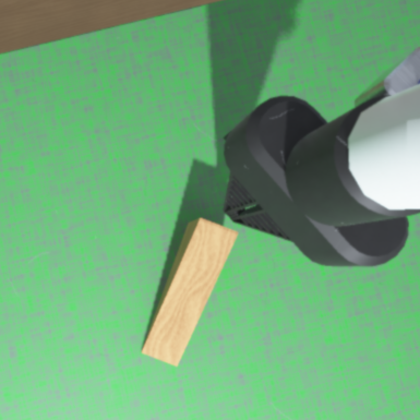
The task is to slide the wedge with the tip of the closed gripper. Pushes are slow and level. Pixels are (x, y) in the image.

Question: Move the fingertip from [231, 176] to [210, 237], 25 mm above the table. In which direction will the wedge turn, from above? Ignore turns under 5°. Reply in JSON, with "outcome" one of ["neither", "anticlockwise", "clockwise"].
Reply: {"outcome": "neither"}
